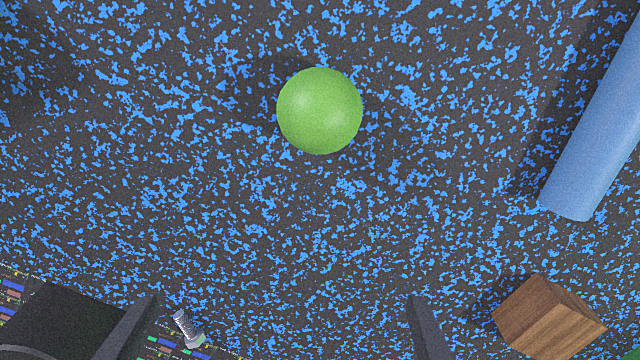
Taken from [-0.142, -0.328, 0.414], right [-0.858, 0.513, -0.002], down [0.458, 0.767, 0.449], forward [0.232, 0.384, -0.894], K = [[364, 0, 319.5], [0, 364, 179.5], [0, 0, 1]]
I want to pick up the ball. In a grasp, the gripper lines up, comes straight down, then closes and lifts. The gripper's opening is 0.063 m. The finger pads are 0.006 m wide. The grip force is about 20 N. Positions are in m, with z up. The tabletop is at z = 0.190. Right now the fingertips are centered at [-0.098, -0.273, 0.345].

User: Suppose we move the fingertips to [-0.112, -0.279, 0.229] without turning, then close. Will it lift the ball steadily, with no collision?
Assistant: No.

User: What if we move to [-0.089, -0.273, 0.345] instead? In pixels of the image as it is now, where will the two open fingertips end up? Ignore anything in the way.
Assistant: [132, 316] and [375, 316]

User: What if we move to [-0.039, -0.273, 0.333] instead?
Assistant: [34, 344] and [230, 344]
